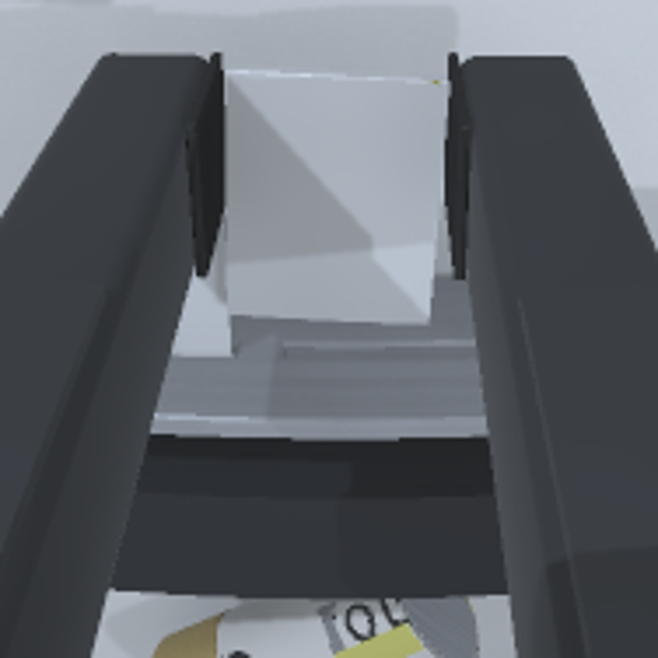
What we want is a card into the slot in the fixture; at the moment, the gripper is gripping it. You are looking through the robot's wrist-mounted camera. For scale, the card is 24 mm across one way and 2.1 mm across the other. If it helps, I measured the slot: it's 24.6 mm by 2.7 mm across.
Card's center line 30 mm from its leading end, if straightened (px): (326, 89)
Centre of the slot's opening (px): (382, 350)
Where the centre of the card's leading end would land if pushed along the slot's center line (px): (328, 365)
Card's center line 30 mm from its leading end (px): (337, 89)
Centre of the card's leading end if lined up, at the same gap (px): (383, 301)
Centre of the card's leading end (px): (328, 316)
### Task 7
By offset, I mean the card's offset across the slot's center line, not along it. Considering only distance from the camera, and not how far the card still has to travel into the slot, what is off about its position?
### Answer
It is too close to the camera
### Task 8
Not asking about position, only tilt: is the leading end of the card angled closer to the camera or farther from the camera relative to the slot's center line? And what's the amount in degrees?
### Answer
0.0°
